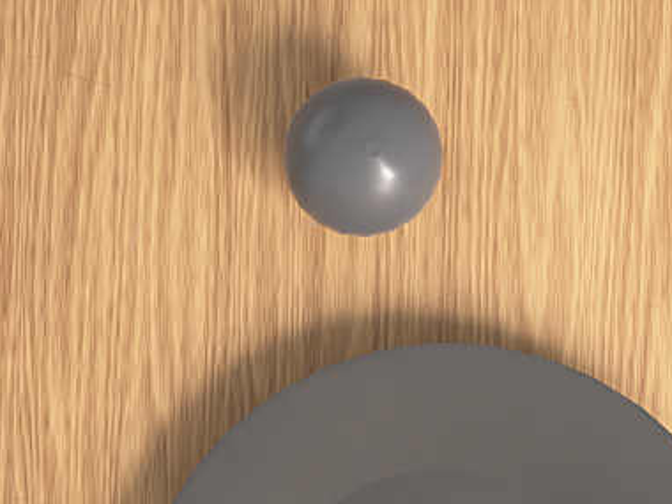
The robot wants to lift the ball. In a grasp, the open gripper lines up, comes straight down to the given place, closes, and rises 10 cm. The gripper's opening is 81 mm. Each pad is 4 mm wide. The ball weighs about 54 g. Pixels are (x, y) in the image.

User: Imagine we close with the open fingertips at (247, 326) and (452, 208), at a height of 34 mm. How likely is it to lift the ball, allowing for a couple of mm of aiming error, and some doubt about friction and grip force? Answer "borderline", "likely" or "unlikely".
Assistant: unlikely
